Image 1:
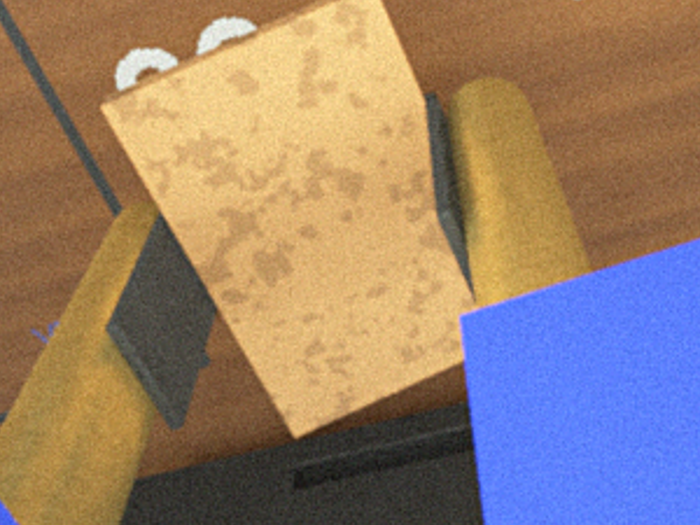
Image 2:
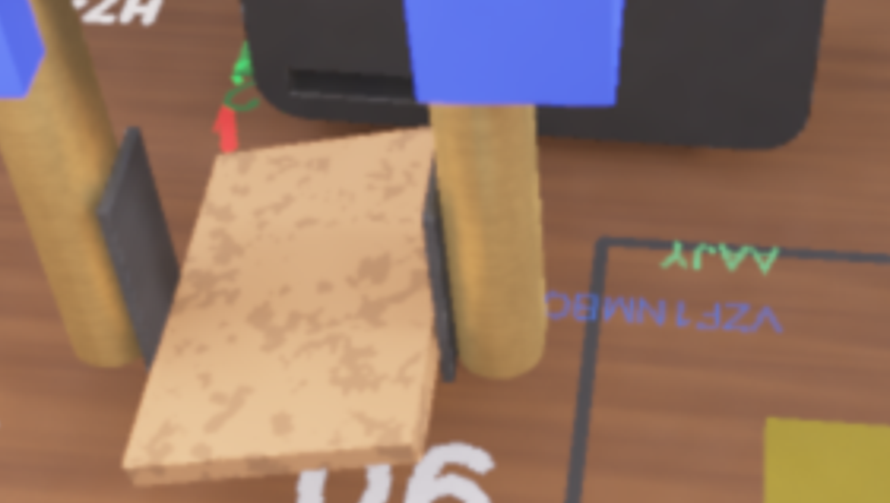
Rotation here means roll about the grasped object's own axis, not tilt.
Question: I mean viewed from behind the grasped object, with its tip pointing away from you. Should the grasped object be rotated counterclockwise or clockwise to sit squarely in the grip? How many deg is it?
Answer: clockwise, 10 deg

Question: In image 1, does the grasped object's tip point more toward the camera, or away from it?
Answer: away
